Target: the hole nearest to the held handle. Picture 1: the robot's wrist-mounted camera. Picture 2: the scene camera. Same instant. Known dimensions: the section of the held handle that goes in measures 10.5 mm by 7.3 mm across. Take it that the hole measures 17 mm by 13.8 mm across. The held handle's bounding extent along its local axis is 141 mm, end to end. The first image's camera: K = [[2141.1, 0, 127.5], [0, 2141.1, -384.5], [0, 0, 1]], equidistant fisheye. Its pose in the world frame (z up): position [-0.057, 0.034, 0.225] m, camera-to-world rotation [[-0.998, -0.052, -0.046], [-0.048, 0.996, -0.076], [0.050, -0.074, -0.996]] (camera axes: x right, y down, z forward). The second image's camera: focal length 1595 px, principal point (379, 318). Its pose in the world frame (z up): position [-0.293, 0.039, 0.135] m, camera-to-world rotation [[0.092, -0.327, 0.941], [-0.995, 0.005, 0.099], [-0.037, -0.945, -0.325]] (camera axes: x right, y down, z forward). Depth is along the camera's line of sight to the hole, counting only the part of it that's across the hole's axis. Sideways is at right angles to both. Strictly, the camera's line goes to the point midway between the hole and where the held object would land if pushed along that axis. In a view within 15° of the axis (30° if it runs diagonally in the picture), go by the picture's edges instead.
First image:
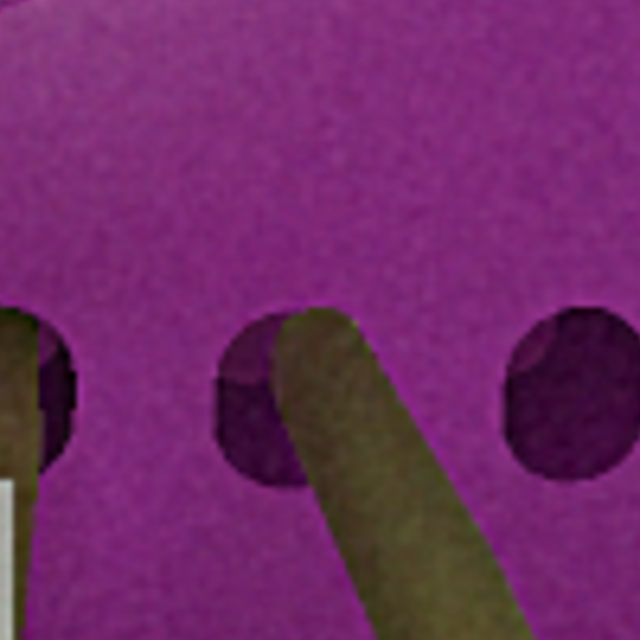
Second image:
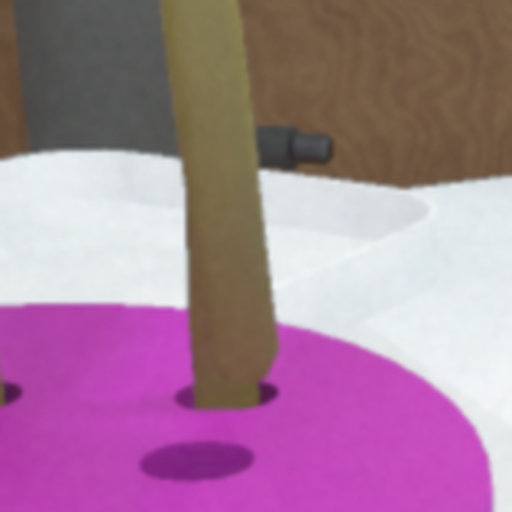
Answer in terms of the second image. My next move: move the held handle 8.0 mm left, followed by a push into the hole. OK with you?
No. Swing the held handle's rear end 3° right, pivoting on its leading end. Then make that move, and slide it straight in.
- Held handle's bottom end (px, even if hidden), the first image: (310, 352)
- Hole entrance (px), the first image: (291, 401)
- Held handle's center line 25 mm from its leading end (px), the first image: (364, 459)
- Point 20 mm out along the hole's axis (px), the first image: (322, 471)
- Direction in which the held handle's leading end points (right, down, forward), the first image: [-0.07, 0.02, 1.00]
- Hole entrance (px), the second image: (196, 460)
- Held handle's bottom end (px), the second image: (246, 376)
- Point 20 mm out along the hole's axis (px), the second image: (186, 332)
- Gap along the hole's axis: 13.0 mm
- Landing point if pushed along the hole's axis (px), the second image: (252, 459)
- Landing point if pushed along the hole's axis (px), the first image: (291, 314)
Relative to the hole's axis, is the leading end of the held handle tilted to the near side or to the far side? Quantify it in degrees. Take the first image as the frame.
3° to the near side
